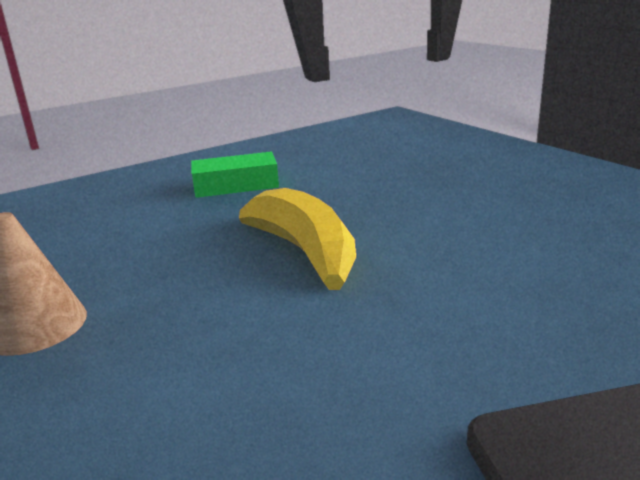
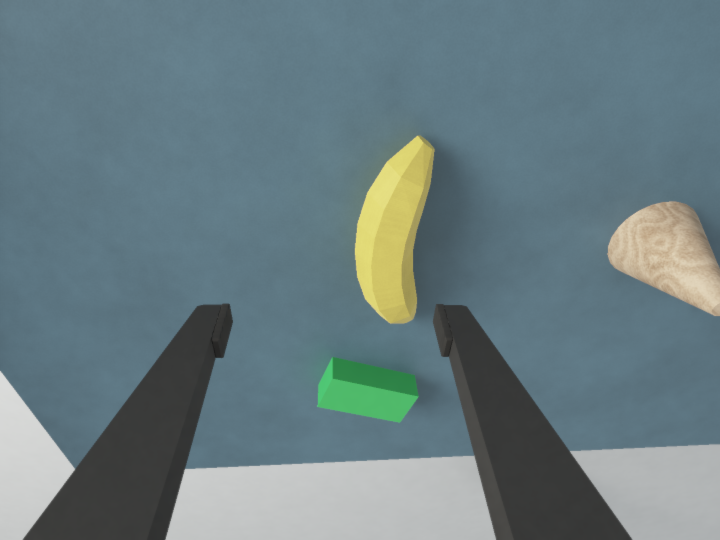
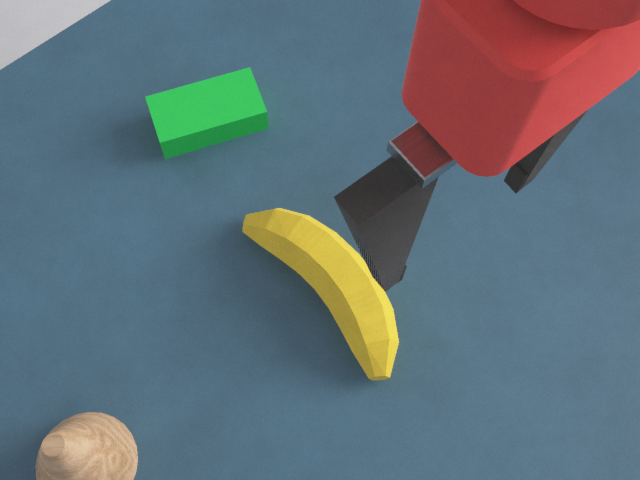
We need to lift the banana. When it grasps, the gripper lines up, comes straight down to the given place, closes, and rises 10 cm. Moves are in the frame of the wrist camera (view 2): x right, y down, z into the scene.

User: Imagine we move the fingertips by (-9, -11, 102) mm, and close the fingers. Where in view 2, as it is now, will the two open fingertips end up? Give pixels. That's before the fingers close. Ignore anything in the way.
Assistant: (268, 274) and (385, 275)

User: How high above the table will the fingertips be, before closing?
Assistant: 16 mm

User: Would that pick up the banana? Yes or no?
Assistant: No
